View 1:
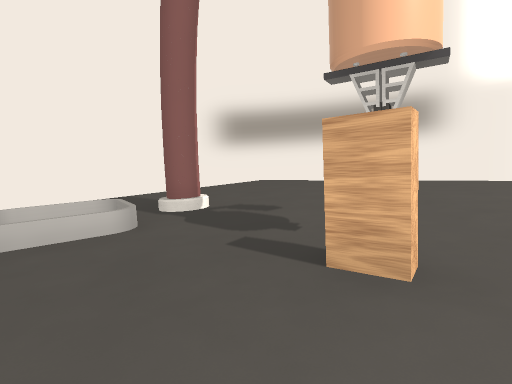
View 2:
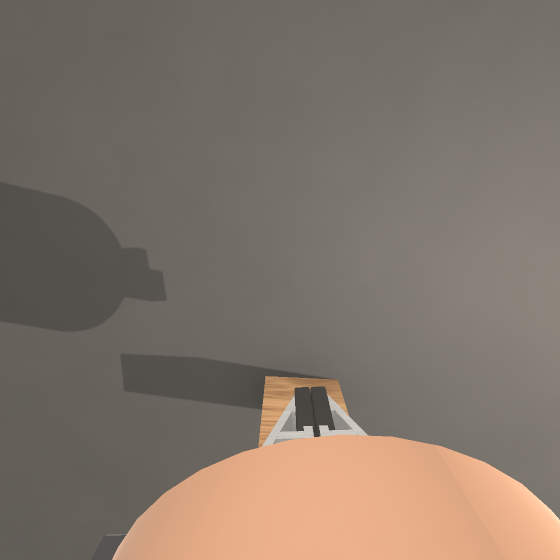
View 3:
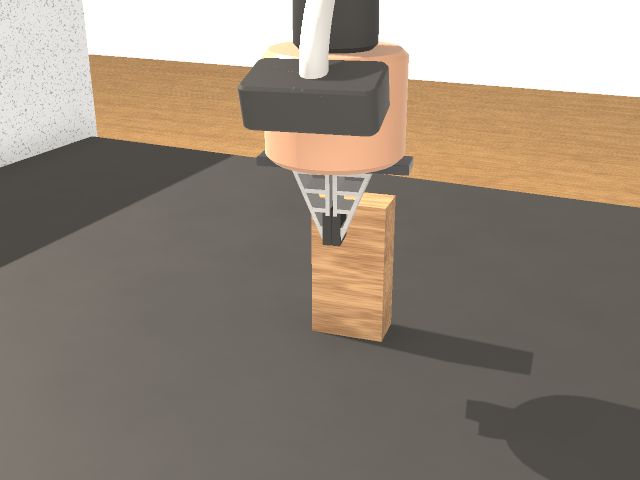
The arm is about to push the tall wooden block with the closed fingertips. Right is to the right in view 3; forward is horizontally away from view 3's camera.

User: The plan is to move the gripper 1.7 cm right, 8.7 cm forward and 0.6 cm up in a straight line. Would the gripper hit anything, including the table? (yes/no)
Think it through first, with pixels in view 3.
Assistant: Path of the gripper's tip: (334, 240) to (355, 188)
Height above the table: 9.6 cm to 10.1 cm
After 4.0 cm, a finger hits the tall wooden block at (356, 205).
Answer: yes
